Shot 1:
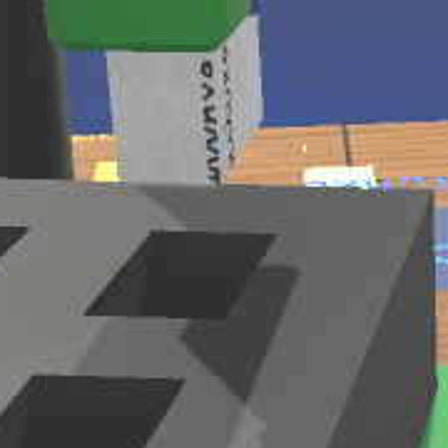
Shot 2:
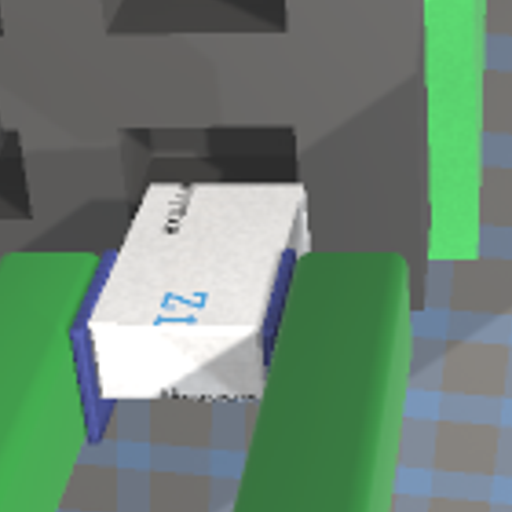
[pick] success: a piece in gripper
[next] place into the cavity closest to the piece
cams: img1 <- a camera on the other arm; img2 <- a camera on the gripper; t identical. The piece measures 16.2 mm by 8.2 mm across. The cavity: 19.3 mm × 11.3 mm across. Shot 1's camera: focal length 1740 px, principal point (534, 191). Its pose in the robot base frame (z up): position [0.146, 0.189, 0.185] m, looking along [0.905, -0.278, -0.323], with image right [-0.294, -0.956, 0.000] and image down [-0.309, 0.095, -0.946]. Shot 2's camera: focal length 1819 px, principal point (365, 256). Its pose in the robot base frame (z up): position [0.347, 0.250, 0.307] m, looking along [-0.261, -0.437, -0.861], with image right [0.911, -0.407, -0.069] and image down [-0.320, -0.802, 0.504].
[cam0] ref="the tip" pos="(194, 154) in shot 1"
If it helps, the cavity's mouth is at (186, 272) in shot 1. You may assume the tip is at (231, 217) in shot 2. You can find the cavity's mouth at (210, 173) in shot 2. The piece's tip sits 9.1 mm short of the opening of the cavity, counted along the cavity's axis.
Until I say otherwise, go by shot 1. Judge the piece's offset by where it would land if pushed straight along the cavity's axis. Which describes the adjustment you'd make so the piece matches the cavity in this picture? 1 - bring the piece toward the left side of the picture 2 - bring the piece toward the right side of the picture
1
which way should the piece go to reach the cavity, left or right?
left
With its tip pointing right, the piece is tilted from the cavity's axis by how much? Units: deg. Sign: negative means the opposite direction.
1
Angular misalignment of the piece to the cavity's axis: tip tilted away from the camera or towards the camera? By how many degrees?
Away, 2°
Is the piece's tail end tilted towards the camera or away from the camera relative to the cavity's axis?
Towards
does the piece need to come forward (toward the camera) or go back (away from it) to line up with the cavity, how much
forward, 3.3 mm
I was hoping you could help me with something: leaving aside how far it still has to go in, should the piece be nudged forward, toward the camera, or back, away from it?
forward
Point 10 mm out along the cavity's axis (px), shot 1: (178, 157)
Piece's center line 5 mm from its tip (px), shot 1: (190, 97)
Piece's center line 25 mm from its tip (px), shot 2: (184, 348)
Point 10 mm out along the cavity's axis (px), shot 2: (196, 218)
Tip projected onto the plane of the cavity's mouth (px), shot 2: (242, 176)
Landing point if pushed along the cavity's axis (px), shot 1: (201, 257)
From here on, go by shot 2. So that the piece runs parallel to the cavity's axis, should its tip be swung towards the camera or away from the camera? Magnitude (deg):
Away, 1°
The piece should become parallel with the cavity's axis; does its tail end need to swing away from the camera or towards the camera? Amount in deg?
Towards, 1°
